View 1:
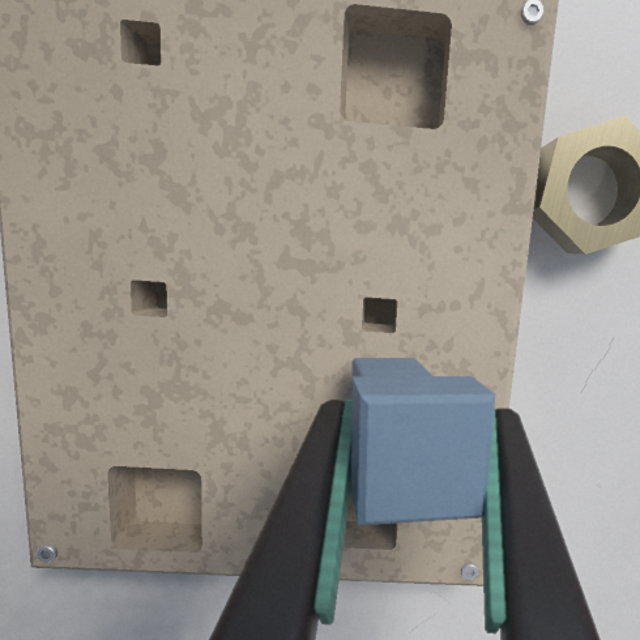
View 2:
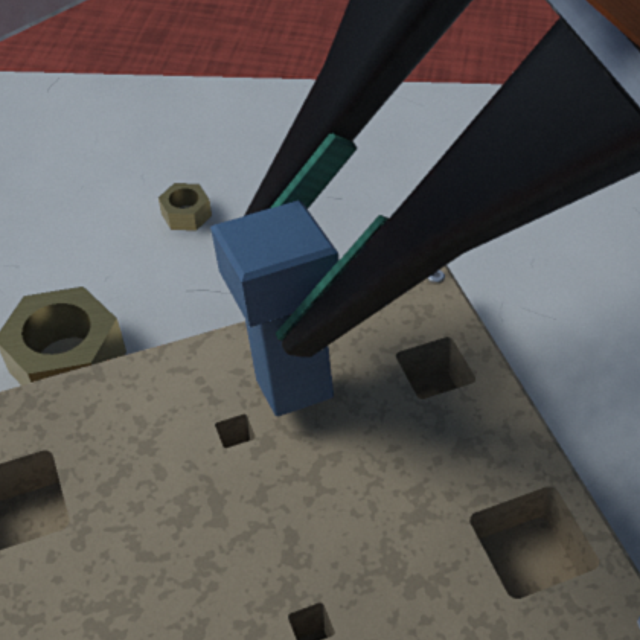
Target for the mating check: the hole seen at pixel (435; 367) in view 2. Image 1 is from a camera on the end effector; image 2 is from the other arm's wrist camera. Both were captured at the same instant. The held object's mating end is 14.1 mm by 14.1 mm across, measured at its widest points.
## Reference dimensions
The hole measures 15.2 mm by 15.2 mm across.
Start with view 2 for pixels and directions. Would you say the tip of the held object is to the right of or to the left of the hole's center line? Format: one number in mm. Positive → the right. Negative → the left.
-32.5
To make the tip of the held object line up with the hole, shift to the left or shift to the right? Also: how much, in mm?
Right, 32.5 mm
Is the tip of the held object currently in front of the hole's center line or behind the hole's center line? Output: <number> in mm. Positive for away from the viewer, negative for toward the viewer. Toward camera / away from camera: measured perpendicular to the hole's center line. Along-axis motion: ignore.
-11.7
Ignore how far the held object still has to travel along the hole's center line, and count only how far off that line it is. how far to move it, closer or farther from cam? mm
farther, 11.7 mm
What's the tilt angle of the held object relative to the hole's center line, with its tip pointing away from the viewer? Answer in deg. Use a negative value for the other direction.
-8.1
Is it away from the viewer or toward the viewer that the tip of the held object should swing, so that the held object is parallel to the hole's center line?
Away
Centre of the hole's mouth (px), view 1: [366, 520]
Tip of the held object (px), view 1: [384, 389]
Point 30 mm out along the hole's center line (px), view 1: [360, 596]
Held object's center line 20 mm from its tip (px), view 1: [400, 417]
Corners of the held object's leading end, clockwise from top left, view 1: [352, 357], [417, 357], [414, 420], [350, 421]
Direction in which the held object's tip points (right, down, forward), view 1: [-0.20, -0.23, 0.95]
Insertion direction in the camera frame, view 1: [-0.05, -0.23, 0.97]
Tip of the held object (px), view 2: [294, 387]
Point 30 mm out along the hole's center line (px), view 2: [444, 281]
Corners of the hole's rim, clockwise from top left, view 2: [393, 353], [450, 335], [478, 381], [419, 400]
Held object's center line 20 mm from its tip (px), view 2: [284, 320]
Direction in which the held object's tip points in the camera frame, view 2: [0.04, 0.72, 0.69]
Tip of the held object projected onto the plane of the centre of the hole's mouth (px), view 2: [295, 404]
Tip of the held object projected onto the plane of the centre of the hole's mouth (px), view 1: [384, 382]
